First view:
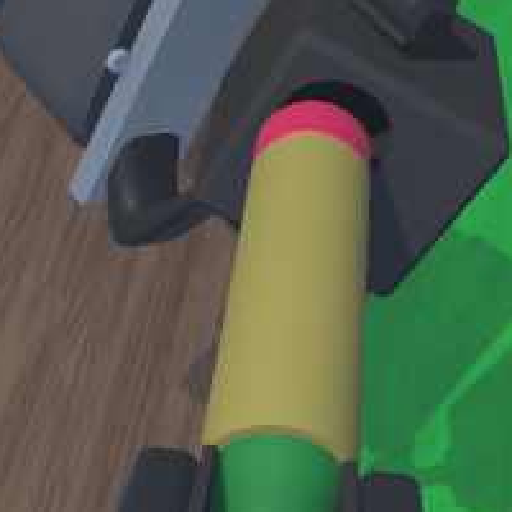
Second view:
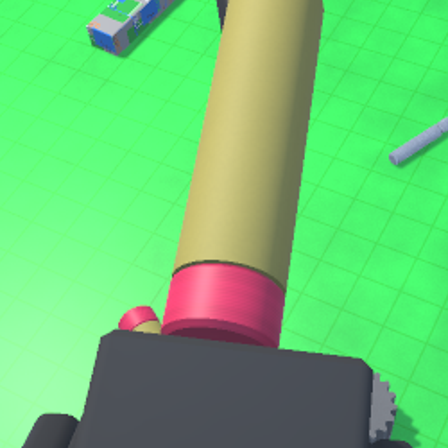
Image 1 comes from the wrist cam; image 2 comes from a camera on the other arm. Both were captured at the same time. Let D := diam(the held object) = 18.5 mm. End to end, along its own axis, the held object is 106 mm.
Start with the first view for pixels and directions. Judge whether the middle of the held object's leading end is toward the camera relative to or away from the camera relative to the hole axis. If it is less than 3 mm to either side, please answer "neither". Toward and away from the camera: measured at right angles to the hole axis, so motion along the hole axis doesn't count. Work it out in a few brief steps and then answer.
The first view: leading end at (313, 148), hole at (331, 134)
The second view: leading end at (218, 348), hole at (200, 366)
Let g be the gap along the axis, d the offset away from the first view's camera, and s the offset to the right in the first view
s ≈ -2.7 mm
In the first view it looks 2.5 mm out along the axis: 0.51 g + 0.86 d + 0.01 s = 2.5
In the second view it looks 3.2 mm out along the axis: 0.95 g - 0.11 d - 0.31 s = 3.2
Solving: g = 2.6 mm, d = 1.4 mm
Answer: neither
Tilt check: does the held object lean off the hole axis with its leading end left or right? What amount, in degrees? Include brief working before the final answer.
Leading end at (313, 148)
50 mm back along its center line: (290, 357)
If it were straight, that would be at (291, 355)
The difference has a component of 0.1 px left
At about 7.87 px/mm, that's 0.1 / 7.87 = 0.0 mm
Its tail end leans asin(0.0 / 50) = 0° that way
Answer: 0 degrees
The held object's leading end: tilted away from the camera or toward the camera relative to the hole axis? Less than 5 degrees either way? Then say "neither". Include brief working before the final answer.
If it were straight, the held object would be seen about 32° from end-on
It's seen about 32° from end-on
Its tail end leans 32 - 32 = 0°
Answer: neither
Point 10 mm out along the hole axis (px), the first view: (328, 167)
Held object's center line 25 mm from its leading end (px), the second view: (241, 210)
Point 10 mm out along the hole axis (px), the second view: (210, 308)
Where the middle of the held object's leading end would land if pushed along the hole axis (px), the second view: (215, 364)
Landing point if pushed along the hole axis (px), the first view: (314, 139)
